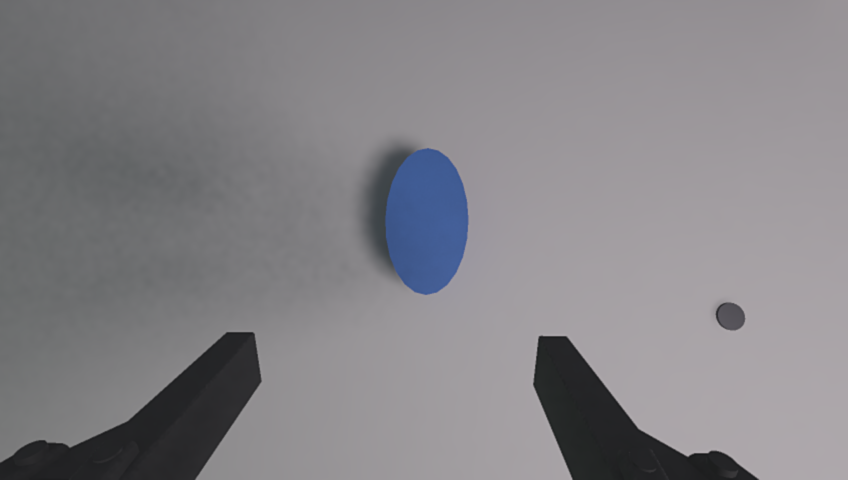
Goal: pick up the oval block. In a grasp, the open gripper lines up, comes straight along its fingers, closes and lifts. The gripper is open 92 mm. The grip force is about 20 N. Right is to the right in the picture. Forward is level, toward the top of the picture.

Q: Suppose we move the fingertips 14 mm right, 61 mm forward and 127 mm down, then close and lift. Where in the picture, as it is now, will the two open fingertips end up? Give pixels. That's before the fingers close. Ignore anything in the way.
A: (368, 236) and (497, 237)

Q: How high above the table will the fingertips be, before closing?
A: 12 mm

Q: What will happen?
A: It's held firmly, and lifts cleanly.

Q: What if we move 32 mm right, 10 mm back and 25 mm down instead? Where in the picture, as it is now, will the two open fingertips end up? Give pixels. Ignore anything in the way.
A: (365, 372) and (597, 376)
